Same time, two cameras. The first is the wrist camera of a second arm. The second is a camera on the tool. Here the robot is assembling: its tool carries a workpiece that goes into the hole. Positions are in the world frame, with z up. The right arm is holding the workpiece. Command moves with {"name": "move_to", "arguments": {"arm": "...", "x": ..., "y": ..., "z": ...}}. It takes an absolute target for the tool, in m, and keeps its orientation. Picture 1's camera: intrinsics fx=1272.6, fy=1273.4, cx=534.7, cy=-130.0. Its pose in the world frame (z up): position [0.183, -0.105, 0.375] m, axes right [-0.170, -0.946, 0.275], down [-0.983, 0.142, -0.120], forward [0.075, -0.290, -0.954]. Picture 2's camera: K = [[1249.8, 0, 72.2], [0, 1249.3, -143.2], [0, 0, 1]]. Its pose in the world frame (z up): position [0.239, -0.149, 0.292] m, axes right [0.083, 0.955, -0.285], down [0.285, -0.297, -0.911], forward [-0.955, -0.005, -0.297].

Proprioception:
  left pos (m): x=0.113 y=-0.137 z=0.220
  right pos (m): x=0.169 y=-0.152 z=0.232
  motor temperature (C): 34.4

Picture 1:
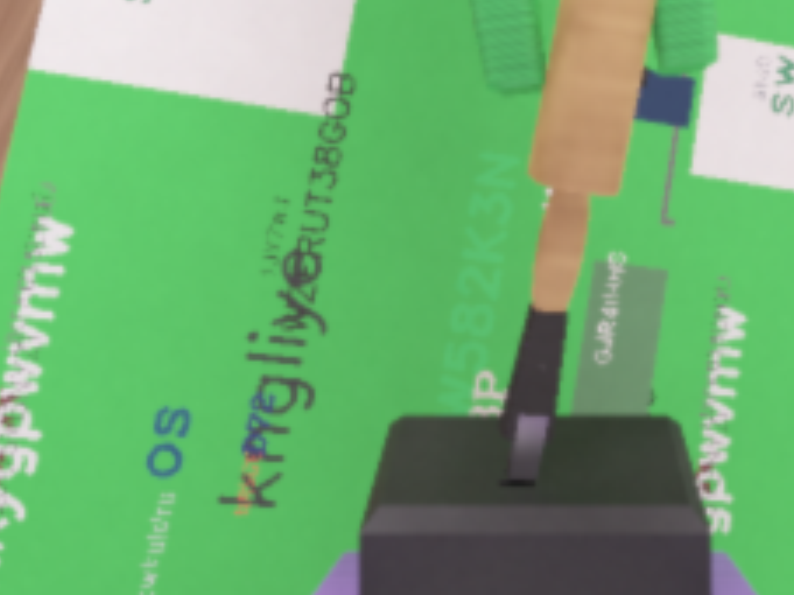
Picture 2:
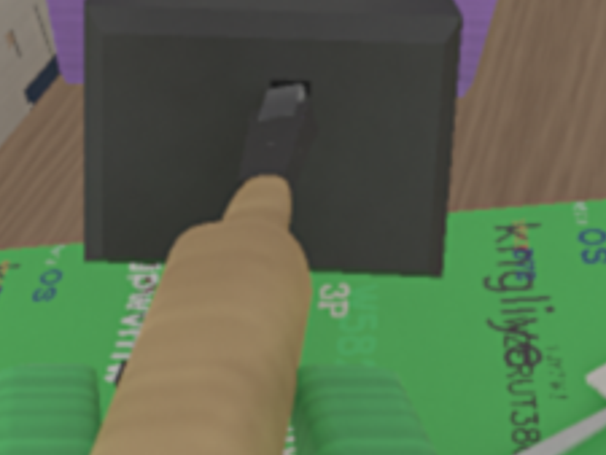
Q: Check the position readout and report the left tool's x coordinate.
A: 0.113 m

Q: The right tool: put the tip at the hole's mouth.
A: {"name": "move_to", "arguments": {"arm": "right", "x": 0.168, "y": -0.152, "z": 0.232}}

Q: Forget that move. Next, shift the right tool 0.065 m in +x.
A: {"name": "move_to", "arguments": {"arm": "right", "x": 0.234, "y": -0.152, "z": 0.232}}

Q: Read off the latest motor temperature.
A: 34.4 C
